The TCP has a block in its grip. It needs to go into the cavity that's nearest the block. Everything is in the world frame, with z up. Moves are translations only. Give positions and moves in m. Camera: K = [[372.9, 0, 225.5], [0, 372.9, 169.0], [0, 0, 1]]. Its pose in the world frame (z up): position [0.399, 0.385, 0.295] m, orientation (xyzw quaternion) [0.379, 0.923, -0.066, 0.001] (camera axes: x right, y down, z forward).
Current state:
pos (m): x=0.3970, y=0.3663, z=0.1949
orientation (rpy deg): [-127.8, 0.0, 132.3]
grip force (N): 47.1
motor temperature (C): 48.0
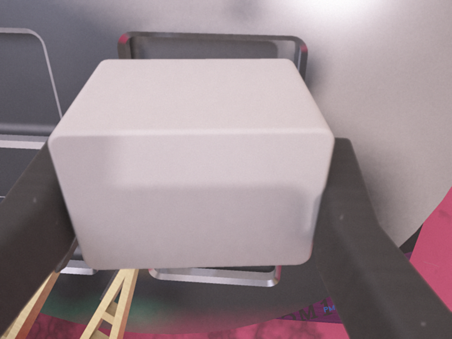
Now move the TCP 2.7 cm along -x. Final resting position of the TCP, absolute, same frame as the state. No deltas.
x=0.3700, y=0.3663, z=0.1949
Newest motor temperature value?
48.0 C
